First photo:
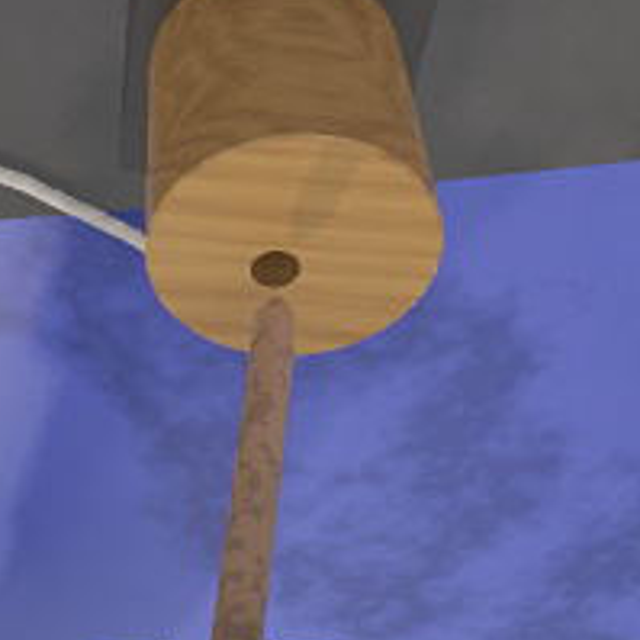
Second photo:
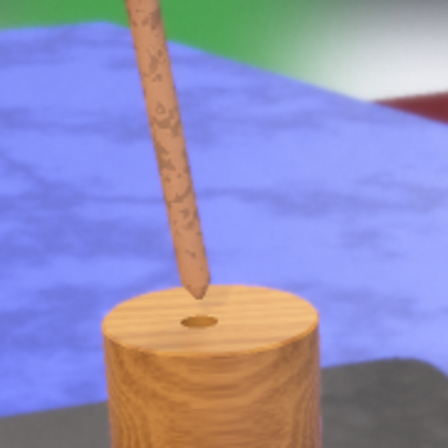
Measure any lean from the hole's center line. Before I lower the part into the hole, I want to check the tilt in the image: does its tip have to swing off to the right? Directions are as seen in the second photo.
No
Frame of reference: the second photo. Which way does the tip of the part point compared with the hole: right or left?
Right
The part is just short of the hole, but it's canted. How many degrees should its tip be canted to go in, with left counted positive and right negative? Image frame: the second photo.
+7°
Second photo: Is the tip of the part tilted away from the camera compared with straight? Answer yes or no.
yes
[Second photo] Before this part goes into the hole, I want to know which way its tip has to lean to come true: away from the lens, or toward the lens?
Toward the lens
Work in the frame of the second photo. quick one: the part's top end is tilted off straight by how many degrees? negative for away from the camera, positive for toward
+4°
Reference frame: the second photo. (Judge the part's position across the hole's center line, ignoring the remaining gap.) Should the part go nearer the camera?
No
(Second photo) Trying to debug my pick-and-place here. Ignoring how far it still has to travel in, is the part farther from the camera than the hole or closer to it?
Closer
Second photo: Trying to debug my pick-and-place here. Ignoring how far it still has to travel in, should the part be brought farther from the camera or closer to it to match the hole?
Farther
